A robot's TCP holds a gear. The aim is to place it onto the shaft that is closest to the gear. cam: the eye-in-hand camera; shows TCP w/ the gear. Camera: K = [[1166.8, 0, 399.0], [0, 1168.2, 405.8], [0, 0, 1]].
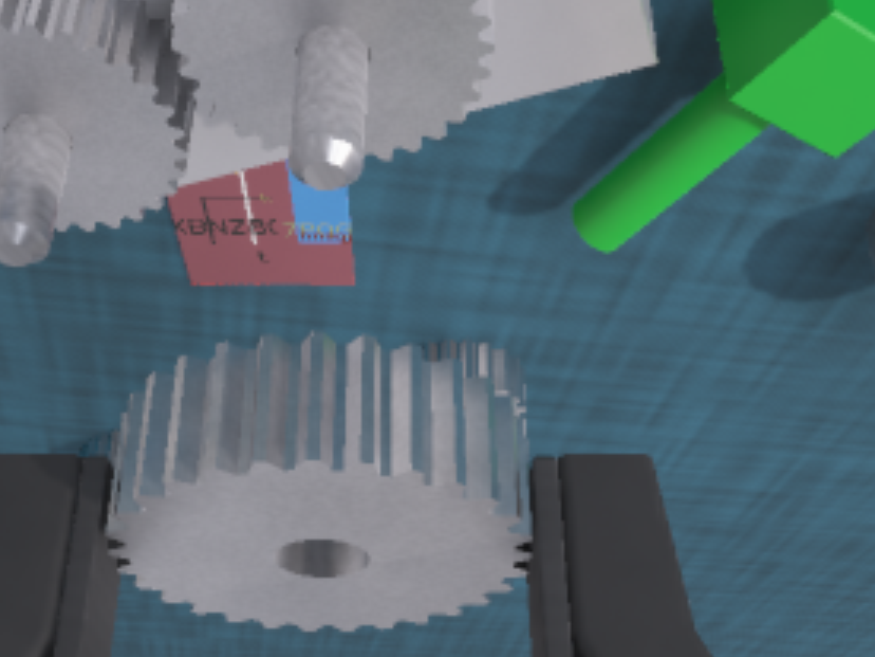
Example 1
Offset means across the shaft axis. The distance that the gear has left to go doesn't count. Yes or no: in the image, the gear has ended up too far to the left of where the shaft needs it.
No
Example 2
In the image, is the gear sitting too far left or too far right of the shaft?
Right
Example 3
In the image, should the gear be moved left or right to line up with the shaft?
Left
